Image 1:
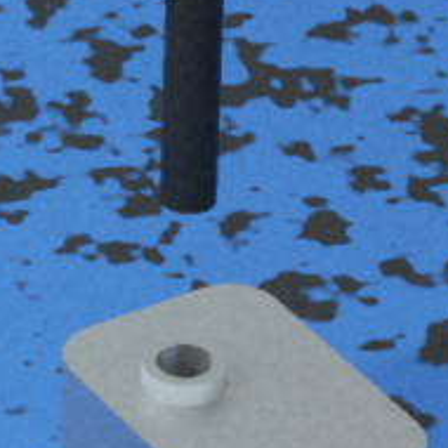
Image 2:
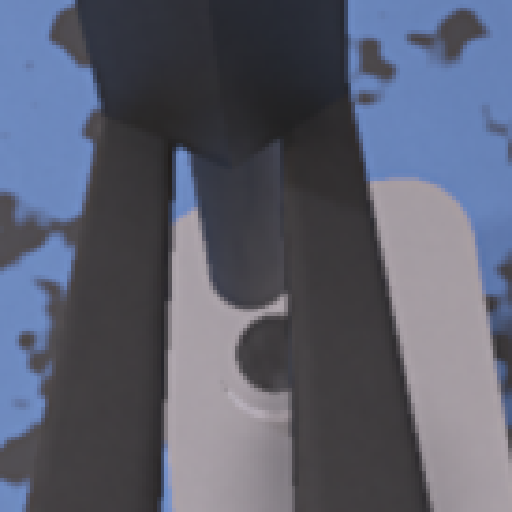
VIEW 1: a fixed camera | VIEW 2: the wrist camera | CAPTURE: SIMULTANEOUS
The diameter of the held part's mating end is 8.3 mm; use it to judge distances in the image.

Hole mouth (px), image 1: x=184, y=361
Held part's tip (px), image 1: x=188, y=202
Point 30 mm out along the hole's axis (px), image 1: x=187, y=187
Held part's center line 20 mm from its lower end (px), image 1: x=192, y=78
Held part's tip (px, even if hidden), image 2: x=250, y=270
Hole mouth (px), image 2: x=275, y=352
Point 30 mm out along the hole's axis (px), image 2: x=248, y=261
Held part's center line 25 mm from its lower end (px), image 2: x=236, y=161
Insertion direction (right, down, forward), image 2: [0.10, 0.53, 0.84]
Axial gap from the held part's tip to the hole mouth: 28 mm
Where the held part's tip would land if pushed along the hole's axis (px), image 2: x=275, y=353
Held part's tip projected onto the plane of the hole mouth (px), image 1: x=185, y=361
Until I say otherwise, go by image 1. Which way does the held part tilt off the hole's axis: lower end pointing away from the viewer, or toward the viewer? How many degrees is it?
Toward, 4 degrees
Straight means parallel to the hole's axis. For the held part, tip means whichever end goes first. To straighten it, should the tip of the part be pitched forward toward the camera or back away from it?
The tip should be pitched back away from the camera.
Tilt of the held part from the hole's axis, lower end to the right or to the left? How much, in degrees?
Left, 1 degree
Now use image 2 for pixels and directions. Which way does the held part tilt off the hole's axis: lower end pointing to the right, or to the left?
Left
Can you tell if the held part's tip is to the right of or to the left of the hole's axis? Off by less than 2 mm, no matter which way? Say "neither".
neither
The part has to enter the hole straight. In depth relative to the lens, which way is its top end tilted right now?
Away from the lens
